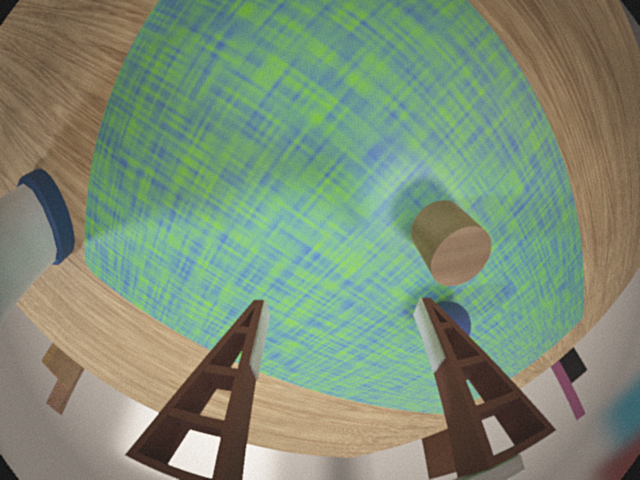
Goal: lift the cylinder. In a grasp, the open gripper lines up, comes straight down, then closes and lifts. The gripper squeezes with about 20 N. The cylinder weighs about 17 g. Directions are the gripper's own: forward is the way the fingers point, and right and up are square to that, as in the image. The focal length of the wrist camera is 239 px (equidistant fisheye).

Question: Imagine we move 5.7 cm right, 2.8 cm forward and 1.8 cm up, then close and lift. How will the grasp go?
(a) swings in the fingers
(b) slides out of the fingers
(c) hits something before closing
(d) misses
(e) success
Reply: e

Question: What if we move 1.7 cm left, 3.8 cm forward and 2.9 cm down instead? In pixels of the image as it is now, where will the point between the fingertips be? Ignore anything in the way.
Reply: [308, 294]
